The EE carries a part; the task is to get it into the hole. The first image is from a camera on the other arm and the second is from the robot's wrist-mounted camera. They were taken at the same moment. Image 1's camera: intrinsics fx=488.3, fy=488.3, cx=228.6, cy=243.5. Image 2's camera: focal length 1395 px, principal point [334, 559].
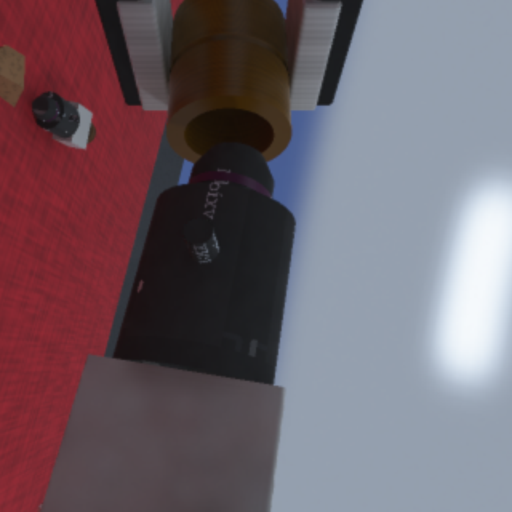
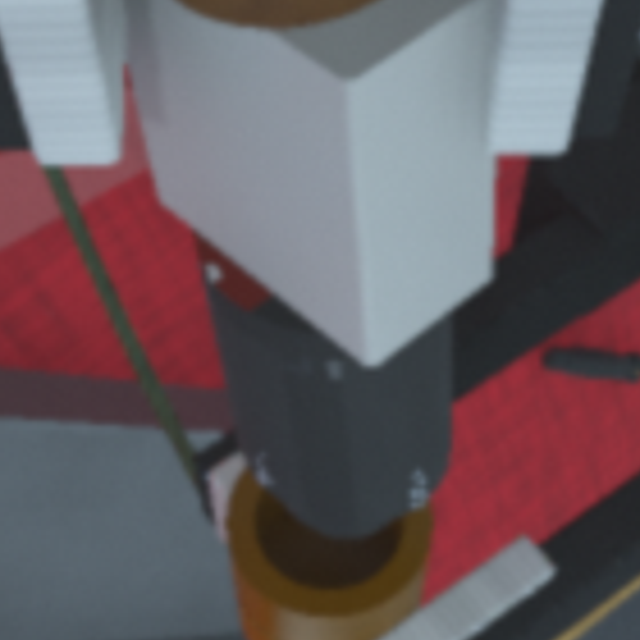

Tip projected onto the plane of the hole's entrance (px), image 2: [348, 520]
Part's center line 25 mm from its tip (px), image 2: [335, 373]

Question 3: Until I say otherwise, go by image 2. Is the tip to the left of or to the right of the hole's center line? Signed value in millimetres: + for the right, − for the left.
2.7

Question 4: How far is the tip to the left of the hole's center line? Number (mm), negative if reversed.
-2.7
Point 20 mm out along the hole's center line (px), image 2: [329, 453]
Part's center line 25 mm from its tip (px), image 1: [214, 265]
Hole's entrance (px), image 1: [229, 137]
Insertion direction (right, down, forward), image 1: [0.00, -0.92, 0.39]

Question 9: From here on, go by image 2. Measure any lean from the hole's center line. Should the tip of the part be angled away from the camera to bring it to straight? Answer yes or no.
yes

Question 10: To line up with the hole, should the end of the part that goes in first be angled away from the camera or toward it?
away
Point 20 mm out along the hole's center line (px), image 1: [229, 216]
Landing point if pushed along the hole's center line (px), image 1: [236, 131]

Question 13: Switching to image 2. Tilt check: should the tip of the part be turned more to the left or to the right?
left

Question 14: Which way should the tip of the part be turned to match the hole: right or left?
Left
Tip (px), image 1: [236, 161]
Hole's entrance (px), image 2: [329, 520]
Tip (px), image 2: [349, 496]
